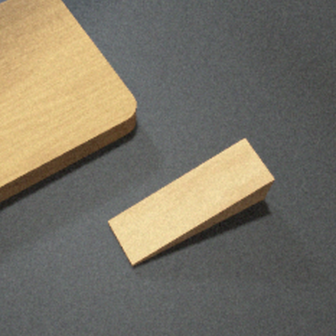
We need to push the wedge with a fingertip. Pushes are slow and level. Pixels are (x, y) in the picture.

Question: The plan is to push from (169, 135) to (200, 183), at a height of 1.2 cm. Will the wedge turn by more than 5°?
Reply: No.
